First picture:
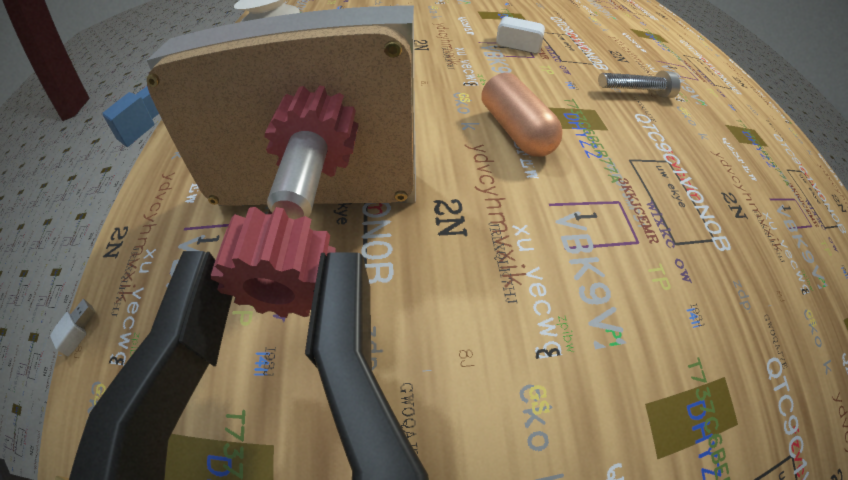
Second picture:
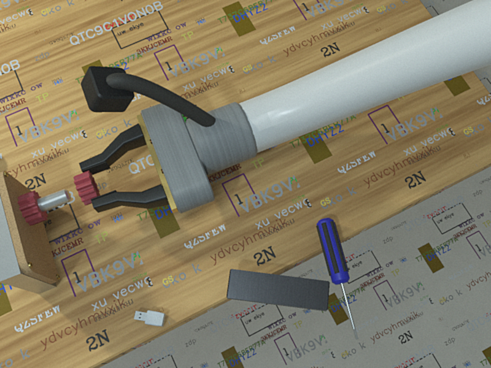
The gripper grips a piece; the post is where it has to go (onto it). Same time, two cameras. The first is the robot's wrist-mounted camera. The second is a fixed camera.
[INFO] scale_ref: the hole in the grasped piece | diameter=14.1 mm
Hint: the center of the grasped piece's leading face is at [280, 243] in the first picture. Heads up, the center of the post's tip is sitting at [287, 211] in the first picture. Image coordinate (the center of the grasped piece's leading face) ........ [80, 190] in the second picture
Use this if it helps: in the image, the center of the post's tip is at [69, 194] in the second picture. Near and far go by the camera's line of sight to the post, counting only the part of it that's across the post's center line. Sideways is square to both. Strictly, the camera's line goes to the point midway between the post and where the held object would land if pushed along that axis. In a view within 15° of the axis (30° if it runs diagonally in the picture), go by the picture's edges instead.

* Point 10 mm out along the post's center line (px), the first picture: [280, 239]
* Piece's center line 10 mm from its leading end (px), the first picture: [272, 274]
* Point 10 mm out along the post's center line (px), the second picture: [78, 190]
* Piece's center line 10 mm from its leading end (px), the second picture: [89, 187]
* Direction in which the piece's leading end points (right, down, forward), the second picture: [-0.93, 0.36, -0.12]
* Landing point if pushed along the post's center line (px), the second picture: [69, 194]
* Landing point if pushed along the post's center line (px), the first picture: [288, 213]
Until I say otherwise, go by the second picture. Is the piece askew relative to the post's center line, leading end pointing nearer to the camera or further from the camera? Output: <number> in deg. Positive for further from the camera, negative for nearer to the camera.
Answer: 0
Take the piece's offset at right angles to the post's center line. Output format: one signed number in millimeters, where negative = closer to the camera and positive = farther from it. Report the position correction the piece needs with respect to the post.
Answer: -0.8
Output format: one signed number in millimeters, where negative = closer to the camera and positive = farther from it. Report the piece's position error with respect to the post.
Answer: 0.8
